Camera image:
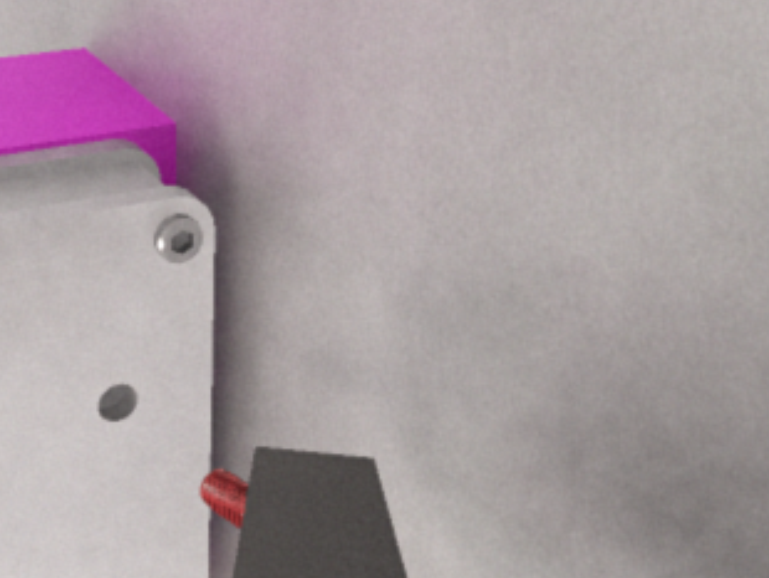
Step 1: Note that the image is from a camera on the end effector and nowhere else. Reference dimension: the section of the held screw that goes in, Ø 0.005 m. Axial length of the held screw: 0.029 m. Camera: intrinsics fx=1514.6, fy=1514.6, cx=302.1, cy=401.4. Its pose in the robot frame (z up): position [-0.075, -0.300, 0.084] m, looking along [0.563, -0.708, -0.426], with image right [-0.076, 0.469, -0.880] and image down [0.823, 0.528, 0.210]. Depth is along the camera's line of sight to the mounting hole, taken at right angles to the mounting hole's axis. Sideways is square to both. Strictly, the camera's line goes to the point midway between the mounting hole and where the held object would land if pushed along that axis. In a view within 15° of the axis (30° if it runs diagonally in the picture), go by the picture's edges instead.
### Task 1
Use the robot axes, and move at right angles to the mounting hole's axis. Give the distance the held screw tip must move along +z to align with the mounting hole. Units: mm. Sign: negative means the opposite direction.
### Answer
0.7
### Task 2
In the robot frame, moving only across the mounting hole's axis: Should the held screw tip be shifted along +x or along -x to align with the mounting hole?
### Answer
+x
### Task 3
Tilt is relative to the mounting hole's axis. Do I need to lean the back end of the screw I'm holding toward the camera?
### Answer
No.
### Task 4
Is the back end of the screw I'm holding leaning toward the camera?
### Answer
Yes.
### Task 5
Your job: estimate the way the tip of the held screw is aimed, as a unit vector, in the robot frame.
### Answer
[0.41, -0.91, -0.11]
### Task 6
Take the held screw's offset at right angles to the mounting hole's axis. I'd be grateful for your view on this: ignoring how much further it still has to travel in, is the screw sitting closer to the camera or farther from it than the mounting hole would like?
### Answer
closer
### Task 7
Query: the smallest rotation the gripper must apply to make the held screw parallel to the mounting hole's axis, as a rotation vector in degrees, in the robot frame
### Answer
[-6, 0, -21]
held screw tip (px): [218, 488]
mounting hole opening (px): [117, 402]
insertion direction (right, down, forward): [-0.47, -0.48, 0.74]
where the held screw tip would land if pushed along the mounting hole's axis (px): [122, 372]
